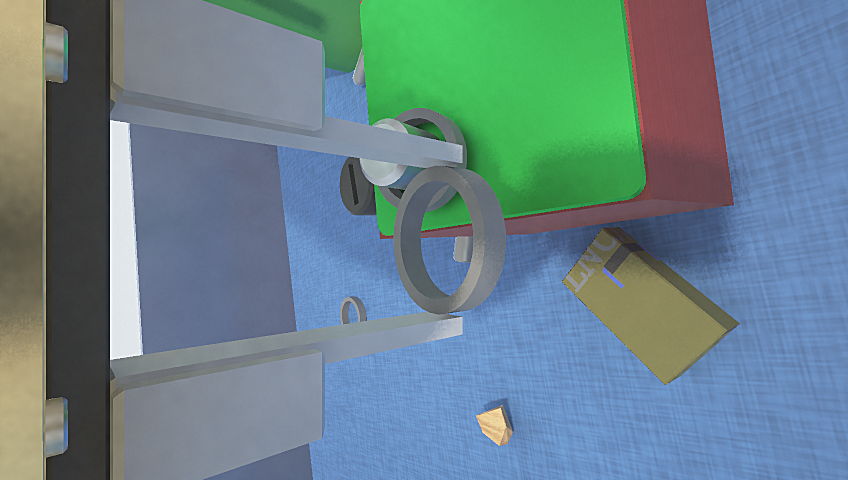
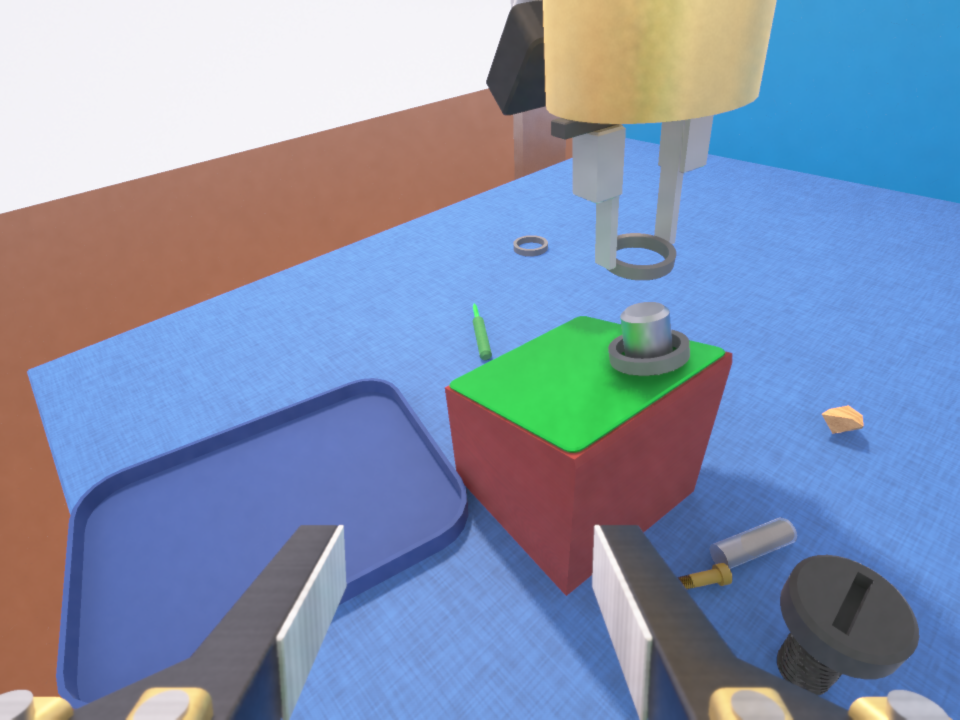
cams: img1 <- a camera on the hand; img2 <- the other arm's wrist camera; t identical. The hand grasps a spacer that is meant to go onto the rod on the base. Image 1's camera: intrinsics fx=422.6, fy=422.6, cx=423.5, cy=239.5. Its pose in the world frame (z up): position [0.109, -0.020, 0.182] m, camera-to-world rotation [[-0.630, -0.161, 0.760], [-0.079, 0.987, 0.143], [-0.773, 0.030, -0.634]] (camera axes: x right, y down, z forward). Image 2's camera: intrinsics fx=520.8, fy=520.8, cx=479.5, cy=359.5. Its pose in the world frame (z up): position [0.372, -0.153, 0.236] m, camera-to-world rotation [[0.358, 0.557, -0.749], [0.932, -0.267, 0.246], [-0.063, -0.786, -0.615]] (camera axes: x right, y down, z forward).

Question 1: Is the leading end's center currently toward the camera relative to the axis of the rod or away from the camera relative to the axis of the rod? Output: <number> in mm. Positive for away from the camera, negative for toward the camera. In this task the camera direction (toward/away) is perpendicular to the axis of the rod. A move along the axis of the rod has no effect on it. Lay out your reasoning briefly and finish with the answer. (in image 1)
Image 1: leading end at (454, 239), rod at (379, 151)
Image 2: leading end at (637, 261), rod at (644, 309)
Let g be the gap along the axis, d the offset away from image 1's camera, and s the offset downward in image 1
s ≈ 20.1 mm
In image 1 it looks -22.1 mm out along the axis: 0.67 g + 0.74 d - 0.09 s = -22.1
In image 2 it looks 23.4 mm out along the axis: 0.93 g - 0.32 d + 0.19 s = 23.4
Solving: g = 8.9 mm, d = -35.4 mm
=> -35.4
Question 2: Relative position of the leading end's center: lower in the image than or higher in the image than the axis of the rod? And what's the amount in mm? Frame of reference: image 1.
lower, 20.1 mm
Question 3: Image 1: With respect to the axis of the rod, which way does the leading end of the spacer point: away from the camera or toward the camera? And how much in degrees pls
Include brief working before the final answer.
If it were straight, the spacer would be seen about 31° from end-on
It's seen about 50° from end-on
Its back end leans 50 - 31 = 19° away from the camera, so its leading end points toward the camera
=> toward, 19°
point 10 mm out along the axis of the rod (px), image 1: (356, 145)
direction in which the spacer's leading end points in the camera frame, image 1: [0.81, -0.01, 0.59]
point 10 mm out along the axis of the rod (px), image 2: (641, 287)
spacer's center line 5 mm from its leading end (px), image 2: (638, 252)
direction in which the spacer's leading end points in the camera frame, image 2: [0.06, 0.75, 0.66]
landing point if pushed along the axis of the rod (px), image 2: (639, 278)
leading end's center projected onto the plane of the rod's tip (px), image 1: (471, 239)
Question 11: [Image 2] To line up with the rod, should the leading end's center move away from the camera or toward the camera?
toward
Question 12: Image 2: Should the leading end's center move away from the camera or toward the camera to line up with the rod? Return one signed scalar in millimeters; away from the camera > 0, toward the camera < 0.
-40.9
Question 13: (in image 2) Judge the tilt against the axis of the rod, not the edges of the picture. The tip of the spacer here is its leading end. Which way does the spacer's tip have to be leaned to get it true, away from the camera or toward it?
Toward
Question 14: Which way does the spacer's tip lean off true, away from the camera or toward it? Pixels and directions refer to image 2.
Away
